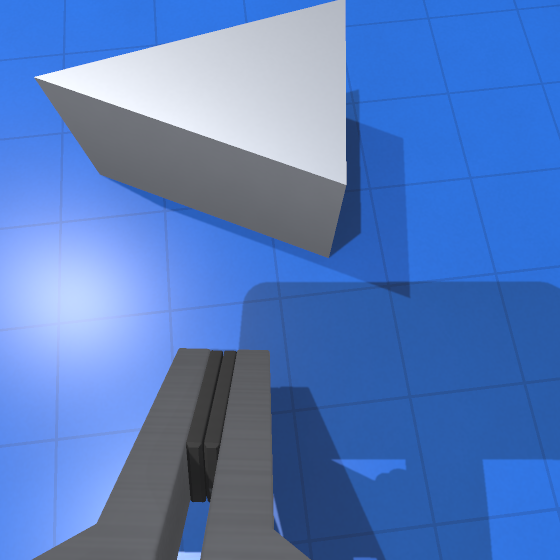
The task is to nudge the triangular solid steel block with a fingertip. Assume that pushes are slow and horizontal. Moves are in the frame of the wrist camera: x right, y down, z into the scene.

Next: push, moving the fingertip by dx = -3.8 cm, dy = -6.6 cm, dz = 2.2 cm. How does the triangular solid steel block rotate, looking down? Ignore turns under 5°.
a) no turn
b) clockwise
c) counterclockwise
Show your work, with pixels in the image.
The push goes from (224, 375) to (70, 68).
In the image, it goes mostly up.
The center of mass is at (247, 138). Projected to the push's height, it's at (249, 151).
The push's line passes left of the center of mass.
Pushing up, left of the center of mass, turns it clockwise.
Answer: b
